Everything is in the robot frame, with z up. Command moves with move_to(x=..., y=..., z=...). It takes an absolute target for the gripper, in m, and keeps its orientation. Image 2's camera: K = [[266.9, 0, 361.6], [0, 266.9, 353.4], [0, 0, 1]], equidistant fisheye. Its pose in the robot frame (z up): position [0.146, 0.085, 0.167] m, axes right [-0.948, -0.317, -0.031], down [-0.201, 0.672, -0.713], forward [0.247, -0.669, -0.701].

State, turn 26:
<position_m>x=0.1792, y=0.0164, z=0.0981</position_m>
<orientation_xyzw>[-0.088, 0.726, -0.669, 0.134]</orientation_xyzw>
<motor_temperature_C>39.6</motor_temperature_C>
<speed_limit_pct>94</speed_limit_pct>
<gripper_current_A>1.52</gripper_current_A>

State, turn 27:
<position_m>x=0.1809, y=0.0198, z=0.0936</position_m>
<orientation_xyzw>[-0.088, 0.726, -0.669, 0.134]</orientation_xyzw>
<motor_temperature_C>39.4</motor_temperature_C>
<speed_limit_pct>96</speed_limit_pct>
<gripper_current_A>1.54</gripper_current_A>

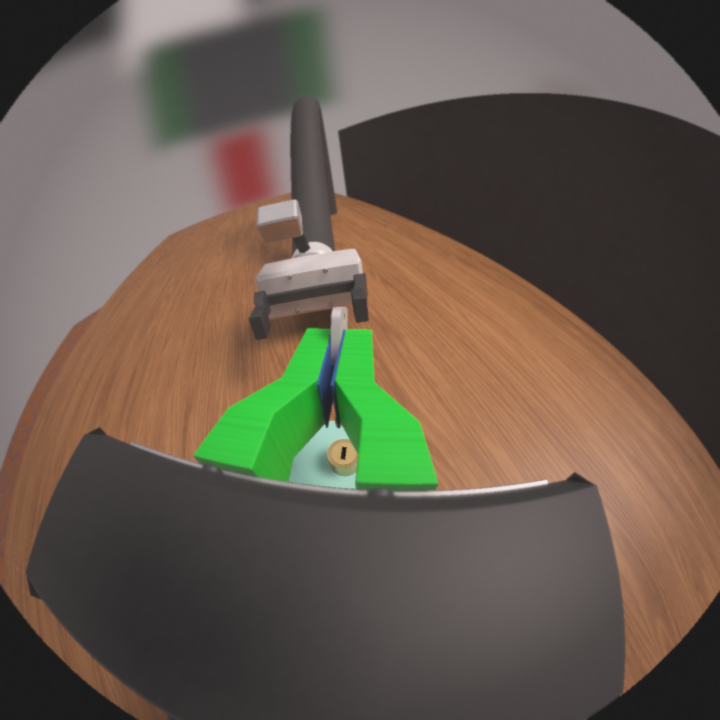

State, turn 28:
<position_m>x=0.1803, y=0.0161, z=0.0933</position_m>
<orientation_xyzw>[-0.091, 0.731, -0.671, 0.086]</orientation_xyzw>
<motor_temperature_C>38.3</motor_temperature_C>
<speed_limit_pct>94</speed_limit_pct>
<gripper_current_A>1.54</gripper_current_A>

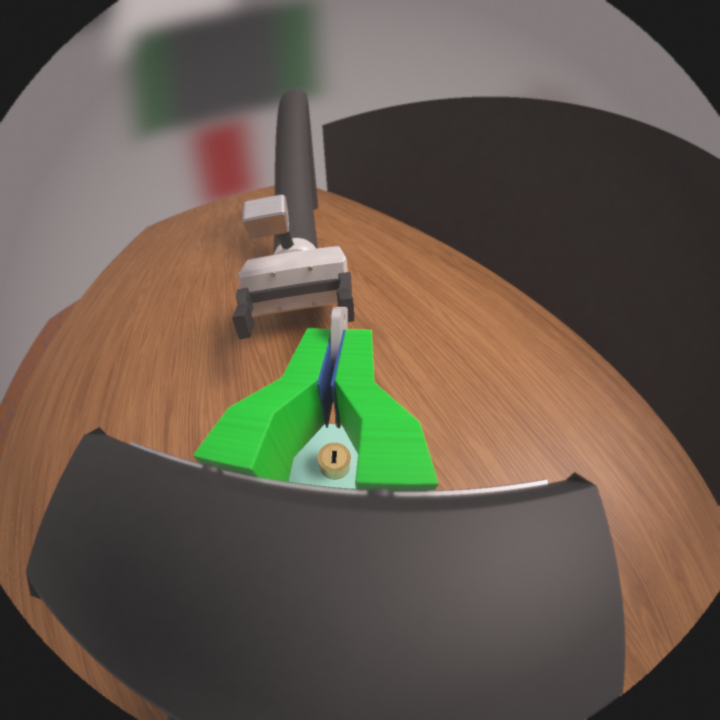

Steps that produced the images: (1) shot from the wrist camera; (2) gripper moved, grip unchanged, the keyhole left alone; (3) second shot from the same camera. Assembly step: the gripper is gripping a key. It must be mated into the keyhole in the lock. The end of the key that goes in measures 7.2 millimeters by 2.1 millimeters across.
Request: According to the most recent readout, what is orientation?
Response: [-0.091, 0.731, -0.671, 0.086]
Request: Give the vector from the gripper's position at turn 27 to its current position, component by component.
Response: x=-0.0006, y=-0.0037, z=-0.0003
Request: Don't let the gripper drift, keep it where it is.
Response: move_to(x=0.1803, y=0.0161, z=0.0933)
